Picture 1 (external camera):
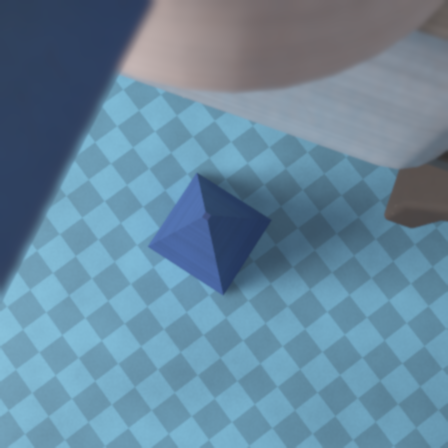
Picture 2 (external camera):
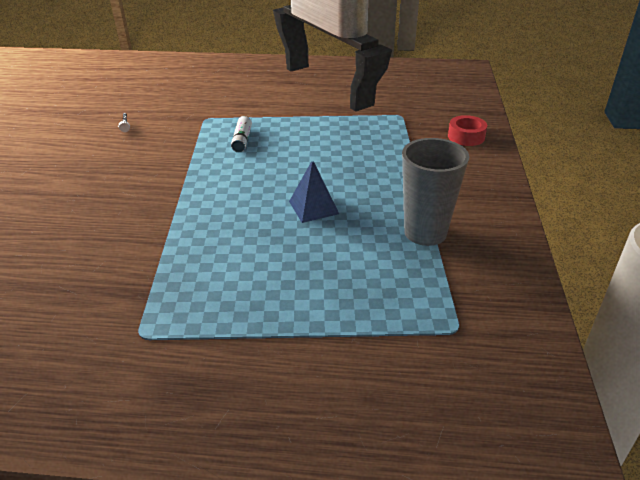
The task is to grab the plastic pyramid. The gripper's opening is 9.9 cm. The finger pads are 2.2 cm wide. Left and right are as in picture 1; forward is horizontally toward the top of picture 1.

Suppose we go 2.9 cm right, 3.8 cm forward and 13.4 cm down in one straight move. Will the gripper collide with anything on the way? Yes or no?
Yes
